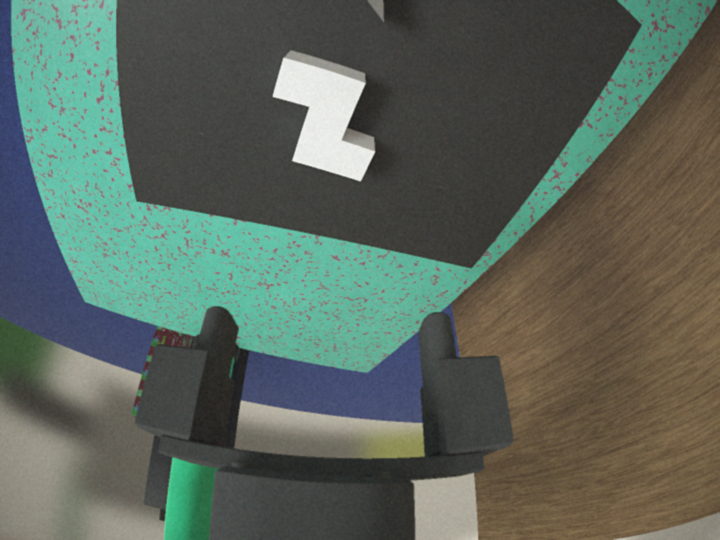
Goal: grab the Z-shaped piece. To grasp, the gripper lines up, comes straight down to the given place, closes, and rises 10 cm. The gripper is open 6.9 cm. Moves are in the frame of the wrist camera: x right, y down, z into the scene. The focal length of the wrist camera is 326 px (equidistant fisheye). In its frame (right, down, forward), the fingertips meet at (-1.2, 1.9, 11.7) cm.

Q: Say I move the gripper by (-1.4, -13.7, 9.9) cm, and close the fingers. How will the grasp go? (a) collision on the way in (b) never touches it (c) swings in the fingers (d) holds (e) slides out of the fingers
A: d
